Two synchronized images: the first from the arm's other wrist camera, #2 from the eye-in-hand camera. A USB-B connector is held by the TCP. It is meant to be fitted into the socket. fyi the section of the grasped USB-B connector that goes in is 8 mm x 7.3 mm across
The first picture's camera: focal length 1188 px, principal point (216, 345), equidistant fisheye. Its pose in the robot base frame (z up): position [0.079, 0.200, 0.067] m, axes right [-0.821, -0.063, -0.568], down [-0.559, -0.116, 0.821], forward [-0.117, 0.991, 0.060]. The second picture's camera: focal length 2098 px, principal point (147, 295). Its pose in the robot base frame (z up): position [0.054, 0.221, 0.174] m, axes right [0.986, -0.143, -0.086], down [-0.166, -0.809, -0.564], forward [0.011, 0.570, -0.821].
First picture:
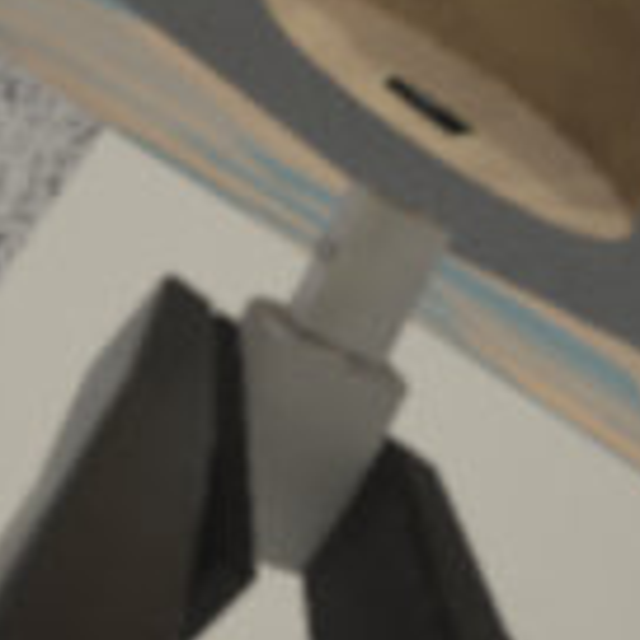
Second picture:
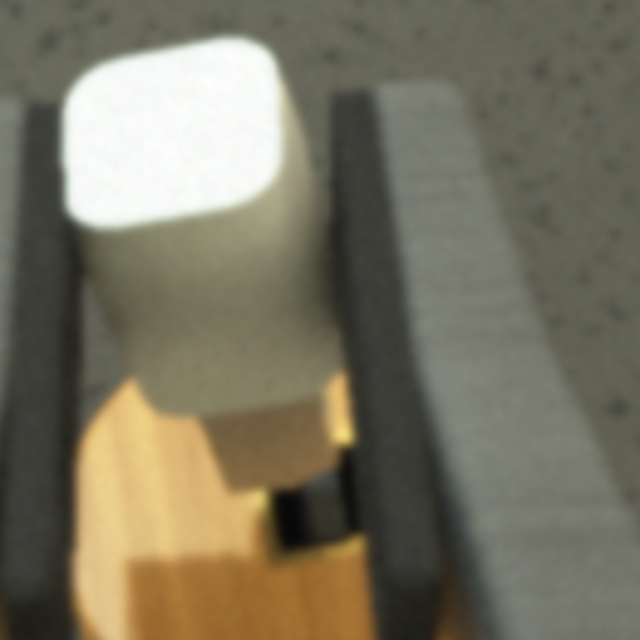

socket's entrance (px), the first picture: (426, 106)
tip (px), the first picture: (399, 203)
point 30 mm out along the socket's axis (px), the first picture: (208, 420)
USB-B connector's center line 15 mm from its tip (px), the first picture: (313, 370)
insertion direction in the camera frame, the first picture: [0.57, -0.82, -0.06]
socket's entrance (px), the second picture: (324, 492)
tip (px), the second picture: (281, 439)
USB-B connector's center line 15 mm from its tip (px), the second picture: (230, 296)
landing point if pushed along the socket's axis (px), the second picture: (285, 495)
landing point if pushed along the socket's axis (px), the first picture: (452, 126)
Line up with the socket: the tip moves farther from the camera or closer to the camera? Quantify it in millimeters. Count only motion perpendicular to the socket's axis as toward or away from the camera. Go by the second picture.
0 mm
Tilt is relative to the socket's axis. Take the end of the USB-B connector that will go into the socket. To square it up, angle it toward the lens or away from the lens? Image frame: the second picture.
Away from the lens
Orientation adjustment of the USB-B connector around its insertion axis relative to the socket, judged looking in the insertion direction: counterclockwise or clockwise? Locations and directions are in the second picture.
counterclockwise
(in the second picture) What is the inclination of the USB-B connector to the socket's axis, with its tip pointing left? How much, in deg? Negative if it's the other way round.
-10
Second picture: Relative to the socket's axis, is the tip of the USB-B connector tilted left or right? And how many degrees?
10 degrees right
